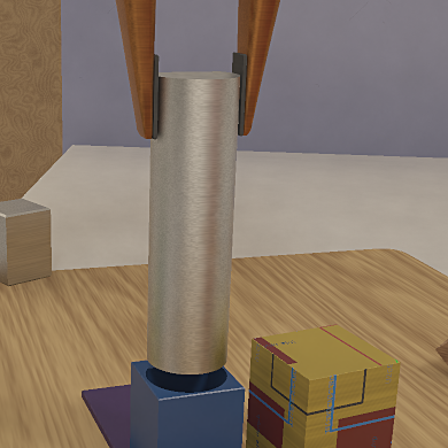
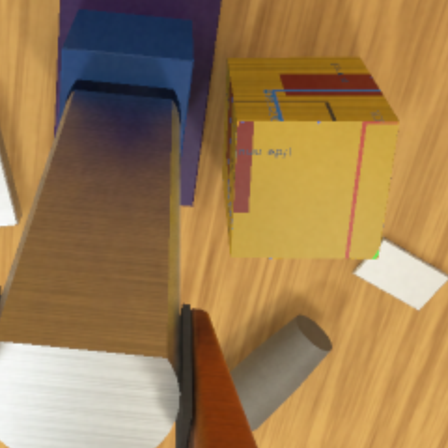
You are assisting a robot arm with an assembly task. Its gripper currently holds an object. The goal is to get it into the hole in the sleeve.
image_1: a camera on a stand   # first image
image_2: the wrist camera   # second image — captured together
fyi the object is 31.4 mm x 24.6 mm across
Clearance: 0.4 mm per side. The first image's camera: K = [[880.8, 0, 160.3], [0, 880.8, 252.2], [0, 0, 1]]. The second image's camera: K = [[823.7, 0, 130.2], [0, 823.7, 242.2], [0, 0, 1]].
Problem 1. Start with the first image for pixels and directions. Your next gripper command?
It's lined up and straight, so slide it straight in.
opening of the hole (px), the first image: x=186, y=374
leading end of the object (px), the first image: x=186, y=357
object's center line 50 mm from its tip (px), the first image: x=190, y=234
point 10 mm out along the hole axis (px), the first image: x=187, y=350
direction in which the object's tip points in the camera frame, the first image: [-0.02, 0.95, 0.30]
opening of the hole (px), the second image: x=122, y=116
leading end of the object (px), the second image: x=120, y=126
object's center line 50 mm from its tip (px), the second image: x=106, y=214
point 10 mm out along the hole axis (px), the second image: x=120, y=130
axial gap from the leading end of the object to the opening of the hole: 7.2 mm
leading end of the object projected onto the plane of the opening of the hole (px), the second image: x=122, y=116
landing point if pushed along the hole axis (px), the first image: x=186, y=374
